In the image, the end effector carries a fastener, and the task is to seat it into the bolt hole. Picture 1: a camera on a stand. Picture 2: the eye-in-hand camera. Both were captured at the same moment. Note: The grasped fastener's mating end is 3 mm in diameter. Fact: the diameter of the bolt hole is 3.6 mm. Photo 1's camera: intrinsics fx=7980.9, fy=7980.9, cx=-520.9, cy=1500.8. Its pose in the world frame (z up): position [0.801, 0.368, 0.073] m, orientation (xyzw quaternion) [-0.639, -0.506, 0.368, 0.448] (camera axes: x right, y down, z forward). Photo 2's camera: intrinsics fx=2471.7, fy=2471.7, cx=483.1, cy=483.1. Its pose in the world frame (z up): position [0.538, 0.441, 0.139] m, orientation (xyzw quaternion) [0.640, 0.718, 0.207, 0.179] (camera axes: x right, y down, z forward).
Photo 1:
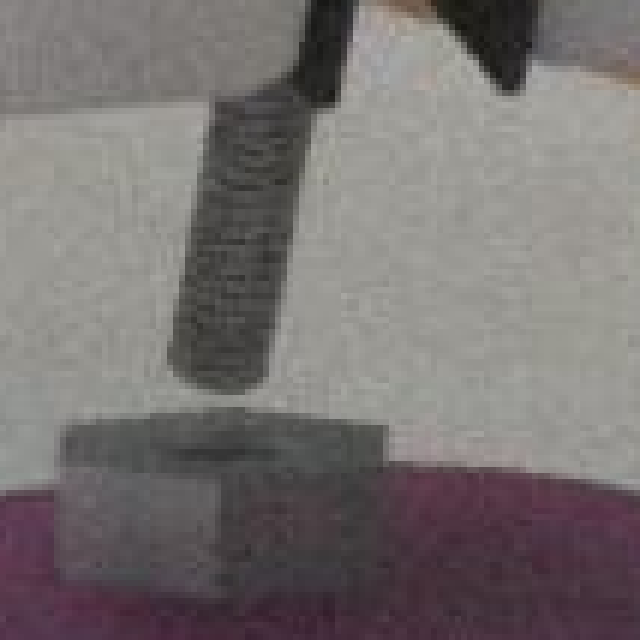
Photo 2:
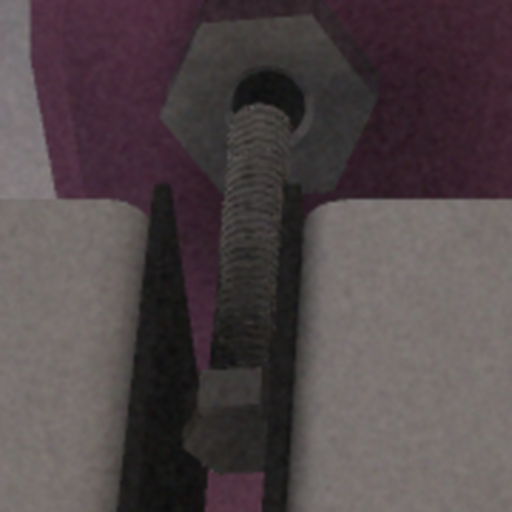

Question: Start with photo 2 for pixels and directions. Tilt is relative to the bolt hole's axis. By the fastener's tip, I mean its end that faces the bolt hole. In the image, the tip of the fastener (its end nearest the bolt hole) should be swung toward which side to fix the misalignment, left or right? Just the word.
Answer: right
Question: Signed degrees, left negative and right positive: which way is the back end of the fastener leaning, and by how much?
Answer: +4°
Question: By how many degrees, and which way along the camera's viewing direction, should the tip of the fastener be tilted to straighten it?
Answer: 21° away from the camera
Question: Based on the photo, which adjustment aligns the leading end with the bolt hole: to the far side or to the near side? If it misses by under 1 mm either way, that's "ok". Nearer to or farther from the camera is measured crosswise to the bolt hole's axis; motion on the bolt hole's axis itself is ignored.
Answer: ok
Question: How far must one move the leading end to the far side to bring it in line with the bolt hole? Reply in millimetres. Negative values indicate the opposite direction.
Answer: 0.1
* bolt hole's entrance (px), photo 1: [223, 443]
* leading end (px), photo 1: [216, 369]
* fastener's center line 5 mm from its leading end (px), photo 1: [244, 216]
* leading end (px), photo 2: [261, 124]
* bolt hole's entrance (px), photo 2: [268, 108]
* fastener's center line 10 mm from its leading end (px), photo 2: [249, 279]
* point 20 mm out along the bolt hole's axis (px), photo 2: [236, 297]
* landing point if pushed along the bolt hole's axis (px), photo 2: [264, 107]
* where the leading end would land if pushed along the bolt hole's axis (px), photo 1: [215, 443]
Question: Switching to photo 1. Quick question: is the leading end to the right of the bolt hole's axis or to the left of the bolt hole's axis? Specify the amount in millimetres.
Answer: 0.2 mm left
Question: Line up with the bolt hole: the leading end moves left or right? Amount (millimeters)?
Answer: 0.2 mm right
